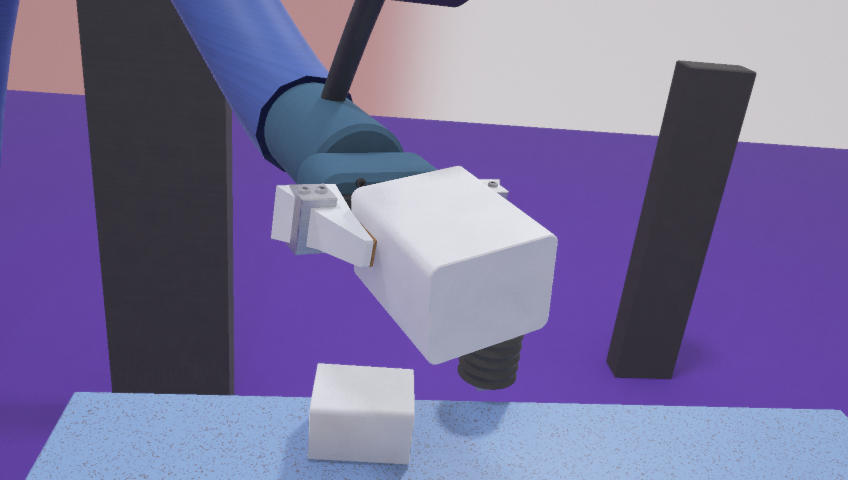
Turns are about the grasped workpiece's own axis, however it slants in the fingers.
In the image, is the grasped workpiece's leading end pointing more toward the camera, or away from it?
toward

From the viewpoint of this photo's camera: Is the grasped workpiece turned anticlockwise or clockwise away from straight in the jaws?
anticlockwise

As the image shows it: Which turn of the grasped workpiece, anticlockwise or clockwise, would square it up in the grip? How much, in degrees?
11° clockwise

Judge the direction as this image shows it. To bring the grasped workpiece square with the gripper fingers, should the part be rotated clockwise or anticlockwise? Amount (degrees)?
11° clockwise

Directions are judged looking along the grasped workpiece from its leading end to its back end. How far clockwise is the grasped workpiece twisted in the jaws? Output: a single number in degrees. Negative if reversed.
-11
